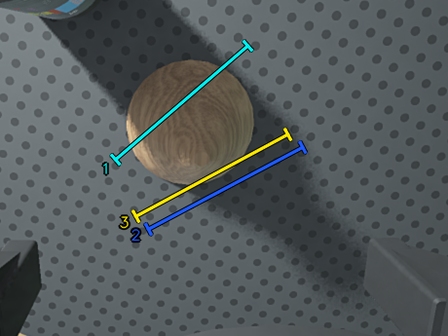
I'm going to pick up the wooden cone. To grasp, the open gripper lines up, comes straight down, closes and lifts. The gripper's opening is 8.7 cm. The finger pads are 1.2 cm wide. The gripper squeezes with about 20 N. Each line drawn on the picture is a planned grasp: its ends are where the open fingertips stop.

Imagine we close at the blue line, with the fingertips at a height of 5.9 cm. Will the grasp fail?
Yes.
